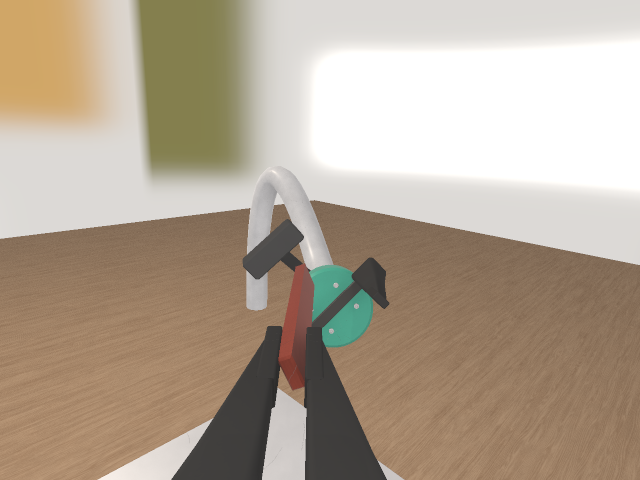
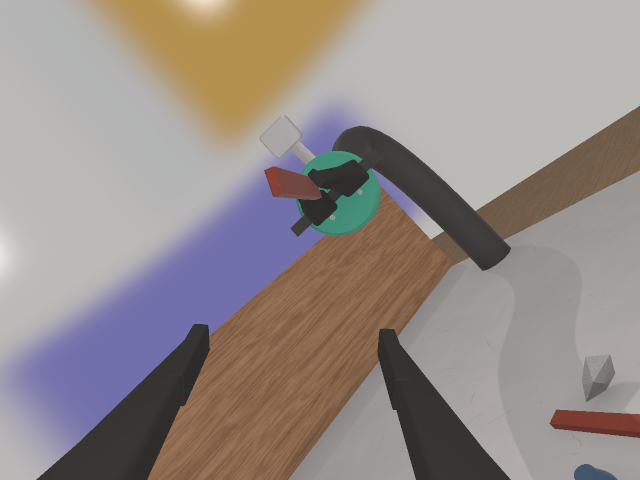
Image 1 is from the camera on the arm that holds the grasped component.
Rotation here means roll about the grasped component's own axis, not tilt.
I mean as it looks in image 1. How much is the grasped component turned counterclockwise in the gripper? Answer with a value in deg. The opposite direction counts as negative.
23
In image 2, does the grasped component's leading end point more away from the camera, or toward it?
toward
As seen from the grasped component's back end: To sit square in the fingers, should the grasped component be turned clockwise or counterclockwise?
clockwise
